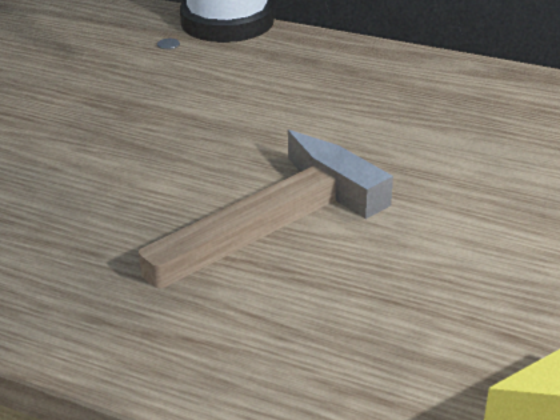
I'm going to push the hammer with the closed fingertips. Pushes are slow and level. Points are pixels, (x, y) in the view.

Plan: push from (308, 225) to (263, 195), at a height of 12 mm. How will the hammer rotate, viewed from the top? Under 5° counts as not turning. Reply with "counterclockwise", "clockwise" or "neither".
clockwise
